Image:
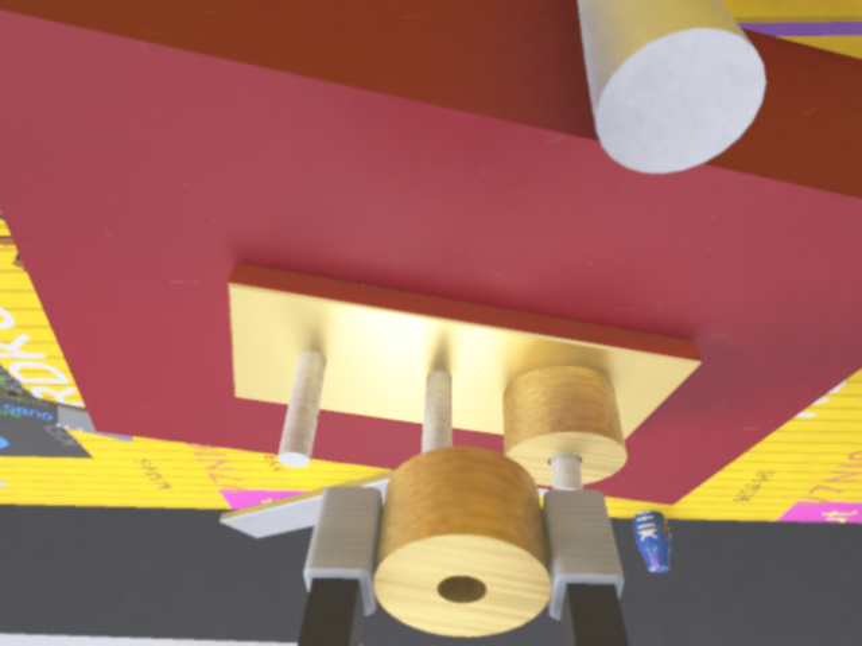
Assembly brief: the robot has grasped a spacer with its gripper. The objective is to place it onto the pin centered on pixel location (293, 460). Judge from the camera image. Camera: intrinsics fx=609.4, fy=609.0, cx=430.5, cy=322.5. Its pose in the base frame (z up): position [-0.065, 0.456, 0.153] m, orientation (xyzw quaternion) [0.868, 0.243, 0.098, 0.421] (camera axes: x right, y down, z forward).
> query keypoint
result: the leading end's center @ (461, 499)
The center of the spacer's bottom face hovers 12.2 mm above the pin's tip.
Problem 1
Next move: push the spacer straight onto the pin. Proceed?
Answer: No. Swing the spacer's rear end 2 degrees right and 16 degrees farther from the camera, pivoting on its leading end. Shift the spacer 33 mm left and 16 mm farther from the camera. Then slide it straight on.
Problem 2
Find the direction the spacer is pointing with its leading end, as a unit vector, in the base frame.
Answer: [0.15, -0.24, -0.96]
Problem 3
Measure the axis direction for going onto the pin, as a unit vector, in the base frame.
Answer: [0.00, 0.00, -1.00]
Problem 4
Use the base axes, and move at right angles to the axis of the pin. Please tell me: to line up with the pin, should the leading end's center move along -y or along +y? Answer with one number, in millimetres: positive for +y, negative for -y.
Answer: -27
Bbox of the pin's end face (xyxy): [277, 452, 310, 467]
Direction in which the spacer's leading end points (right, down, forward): [0.04, -0.57, 0.82]
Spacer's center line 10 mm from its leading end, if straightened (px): (461, 555)
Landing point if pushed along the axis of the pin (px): (462, 438)
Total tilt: 16 degrees
